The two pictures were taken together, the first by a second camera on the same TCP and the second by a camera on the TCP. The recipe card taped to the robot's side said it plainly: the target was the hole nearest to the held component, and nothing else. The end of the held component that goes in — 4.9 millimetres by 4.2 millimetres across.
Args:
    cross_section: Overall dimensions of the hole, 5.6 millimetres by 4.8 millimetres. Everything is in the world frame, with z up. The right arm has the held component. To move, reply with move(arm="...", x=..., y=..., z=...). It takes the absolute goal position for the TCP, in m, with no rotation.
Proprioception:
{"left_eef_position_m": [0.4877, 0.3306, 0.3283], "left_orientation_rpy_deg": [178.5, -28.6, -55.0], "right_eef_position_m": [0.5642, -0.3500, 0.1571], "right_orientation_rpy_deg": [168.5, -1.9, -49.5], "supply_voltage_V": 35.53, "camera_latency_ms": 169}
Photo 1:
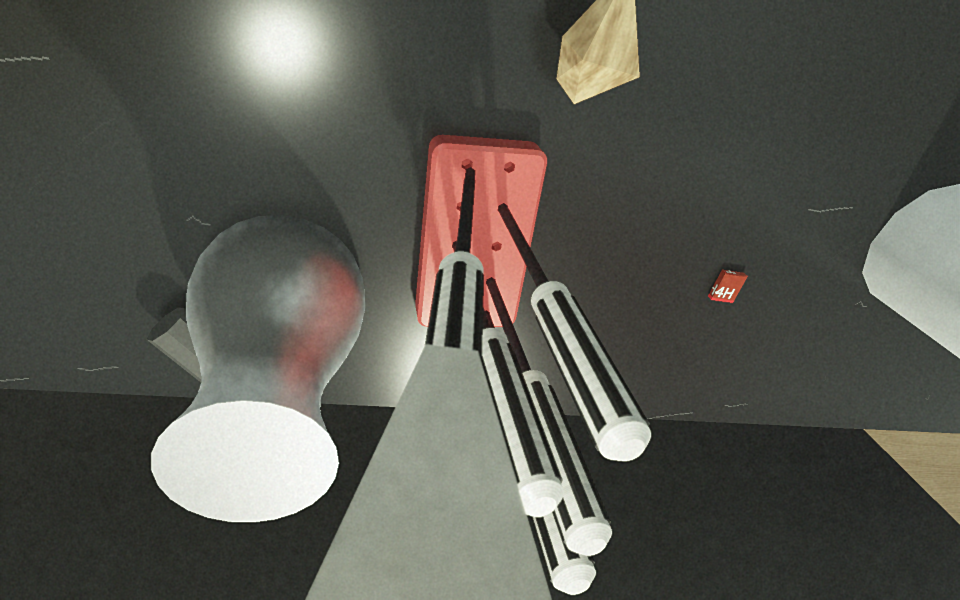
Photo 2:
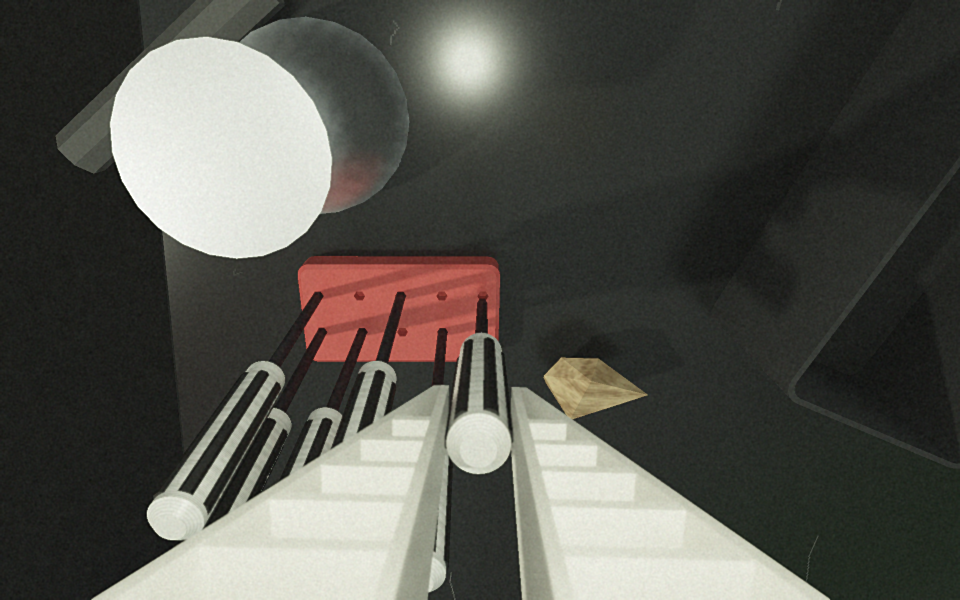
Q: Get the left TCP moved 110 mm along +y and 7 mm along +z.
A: move(arm="left", x=0.4877, y=0.4406, z=0.3353)
